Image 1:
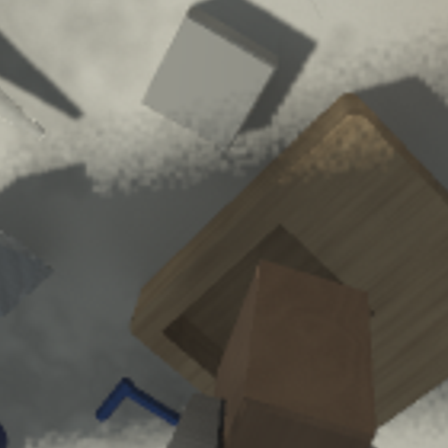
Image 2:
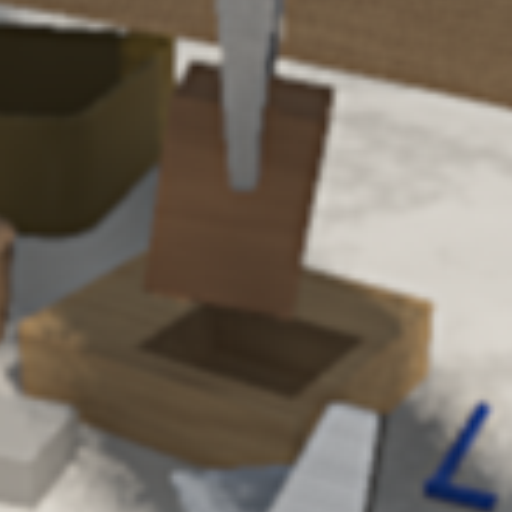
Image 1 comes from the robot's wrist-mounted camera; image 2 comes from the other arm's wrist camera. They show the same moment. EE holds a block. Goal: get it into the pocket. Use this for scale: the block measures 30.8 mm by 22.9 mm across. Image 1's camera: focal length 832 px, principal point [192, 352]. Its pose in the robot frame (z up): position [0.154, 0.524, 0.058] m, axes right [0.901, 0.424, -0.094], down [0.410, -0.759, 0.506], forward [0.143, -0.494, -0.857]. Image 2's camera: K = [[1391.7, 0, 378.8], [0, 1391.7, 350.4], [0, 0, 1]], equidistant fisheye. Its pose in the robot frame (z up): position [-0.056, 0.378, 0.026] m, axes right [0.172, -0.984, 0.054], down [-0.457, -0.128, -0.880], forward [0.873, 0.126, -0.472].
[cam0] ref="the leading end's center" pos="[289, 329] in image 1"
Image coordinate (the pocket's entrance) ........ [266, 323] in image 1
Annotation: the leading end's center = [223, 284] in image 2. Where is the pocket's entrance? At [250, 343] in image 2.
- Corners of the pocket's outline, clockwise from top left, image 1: [160, 332], [280, 223], [375, 313], [253, 411]
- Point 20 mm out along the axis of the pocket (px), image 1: [264, 368]
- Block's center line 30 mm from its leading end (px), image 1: [282, 426]
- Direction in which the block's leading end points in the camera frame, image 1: [0.13, -0.62, 0.77]
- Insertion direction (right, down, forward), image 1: [0.09, -0.51, 0.86]
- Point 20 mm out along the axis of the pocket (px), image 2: [251, 256]
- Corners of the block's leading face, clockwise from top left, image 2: [163, 251], [294, 275], [287, 319], [147, 293]
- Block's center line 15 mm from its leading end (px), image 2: [234, 219]
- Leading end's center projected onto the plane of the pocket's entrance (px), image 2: [223, 334]
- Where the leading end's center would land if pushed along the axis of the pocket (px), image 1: [289, 304]
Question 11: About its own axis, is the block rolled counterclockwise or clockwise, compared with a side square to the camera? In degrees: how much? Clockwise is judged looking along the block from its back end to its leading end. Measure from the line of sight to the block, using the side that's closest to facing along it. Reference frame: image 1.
Clockwise, 16 degrees
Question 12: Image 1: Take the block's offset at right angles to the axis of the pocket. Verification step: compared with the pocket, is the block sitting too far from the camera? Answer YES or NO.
NO
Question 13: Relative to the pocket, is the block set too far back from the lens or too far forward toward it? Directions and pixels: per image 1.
Too far forward toward the lens, 4.8 mm.
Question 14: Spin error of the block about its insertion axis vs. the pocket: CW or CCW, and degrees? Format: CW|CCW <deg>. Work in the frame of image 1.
CCW 27
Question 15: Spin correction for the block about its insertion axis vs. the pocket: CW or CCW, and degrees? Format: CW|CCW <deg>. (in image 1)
CW 27
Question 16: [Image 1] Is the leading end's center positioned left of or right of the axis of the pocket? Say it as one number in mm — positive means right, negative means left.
5.2
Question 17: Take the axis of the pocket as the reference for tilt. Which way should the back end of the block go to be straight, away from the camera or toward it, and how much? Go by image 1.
Toward the camera, 8 degrees.
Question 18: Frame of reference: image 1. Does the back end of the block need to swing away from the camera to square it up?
No
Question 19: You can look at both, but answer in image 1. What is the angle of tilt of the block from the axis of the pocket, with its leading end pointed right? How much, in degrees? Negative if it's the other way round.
3
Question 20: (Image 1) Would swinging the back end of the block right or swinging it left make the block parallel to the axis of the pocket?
Right
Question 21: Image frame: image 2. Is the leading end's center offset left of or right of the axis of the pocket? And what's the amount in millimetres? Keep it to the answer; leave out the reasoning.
Left, 5.8 mm
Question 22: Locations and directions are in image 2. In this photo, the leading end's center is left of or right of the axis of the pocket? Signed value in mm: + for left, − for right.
5.8
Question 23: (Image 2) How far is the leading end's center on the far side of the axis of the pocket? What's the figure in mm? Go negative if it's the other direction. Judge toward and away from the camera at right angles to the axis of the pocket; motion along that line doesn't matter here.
4.0
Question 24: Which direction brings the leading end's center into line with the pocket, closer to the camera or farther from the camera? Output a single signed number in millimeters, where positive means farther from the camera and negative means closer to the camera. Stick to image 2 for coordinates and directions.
-4.0
